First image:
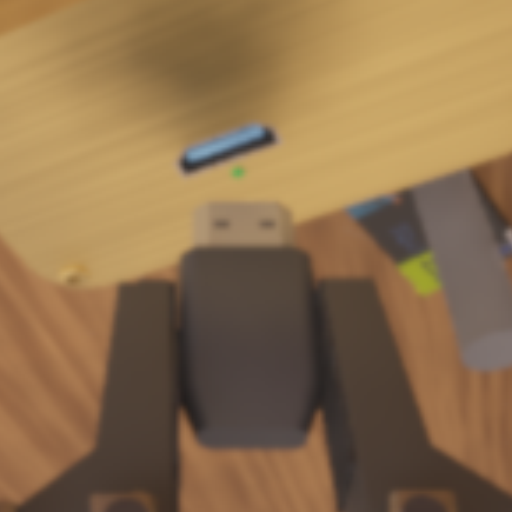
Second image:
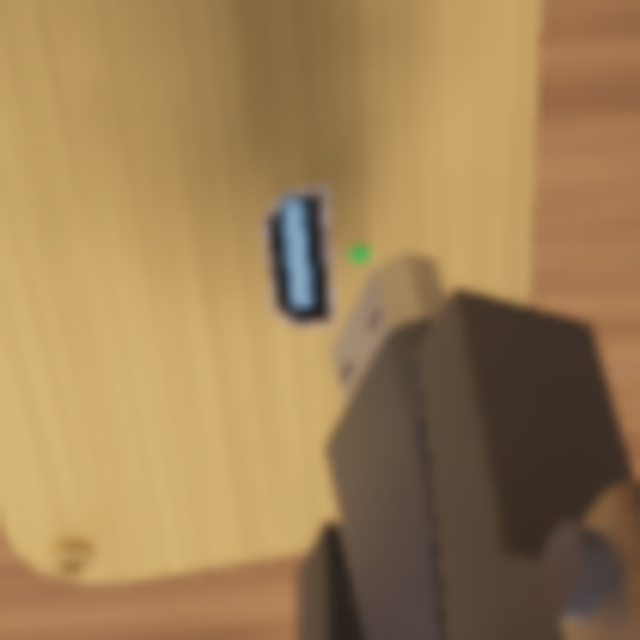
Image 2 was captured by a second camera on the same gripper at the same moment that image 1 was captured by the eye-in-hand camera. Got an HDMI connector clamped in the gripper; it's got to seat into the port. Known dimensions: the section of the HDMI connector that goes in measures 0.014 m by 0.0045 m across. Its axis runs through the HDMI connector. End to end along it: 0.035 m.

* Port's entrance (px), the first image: (225, 148)
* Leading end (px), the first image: (242, 210)
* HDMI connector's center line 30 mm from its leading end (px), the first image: (250, 399)
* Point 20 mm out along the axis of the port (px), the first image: (242, 258)
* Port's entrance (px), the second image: (299, 262)
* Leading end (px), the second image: (375, 312)
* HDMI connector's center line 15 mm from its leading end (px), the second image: (413, 451)
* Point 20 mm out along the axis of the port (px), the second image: (340, 423)
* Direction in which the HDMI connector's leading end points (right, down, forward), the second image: [-0.15, -0.76, 0.64]
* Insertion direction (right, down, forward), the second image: [-0.15, -0.69, 0.71]
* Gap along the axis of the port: 7.6 mm
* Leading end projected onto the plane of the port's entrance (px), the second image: (358, 255)
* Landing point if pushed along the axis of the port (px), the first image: (236, 172)
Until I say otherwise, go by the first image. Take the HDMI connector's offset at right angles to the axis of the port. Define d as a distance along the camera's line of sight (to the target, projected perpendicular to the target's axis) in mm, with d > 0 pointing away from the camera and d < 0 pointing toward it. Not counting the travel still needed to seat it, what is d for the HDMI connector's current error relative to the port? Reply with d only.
5.1
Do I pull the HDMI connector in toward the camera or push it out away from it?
Pull it in toward the camera, 5.1 mm.
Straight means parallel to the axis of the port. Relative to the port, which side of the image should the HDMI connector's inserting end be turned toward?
Left
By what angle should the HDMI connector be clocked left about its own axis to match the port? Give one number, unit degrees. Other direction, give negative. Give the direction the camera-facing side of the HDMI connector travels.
24
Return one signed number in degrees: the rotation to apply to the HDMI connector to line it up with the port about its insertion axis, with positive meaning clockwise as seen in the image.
-24
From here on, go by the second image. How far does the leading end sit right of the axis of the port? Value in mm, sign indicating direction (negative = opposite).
5.1
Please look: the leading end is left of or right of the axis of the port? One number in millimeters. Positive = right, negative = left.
5.1
